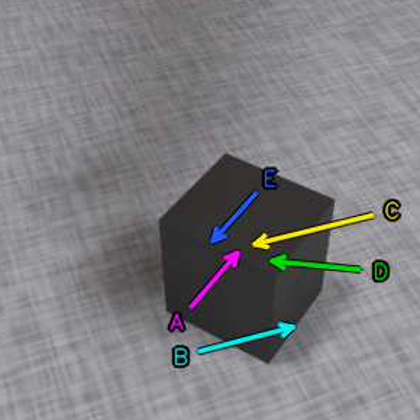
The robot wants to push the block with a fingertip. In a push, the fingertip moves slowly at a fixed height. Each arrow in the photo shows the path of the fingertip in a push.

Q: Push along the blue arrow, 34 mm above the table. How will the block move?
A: It slides, and turns counterclockwise by about 35° (seen from above).
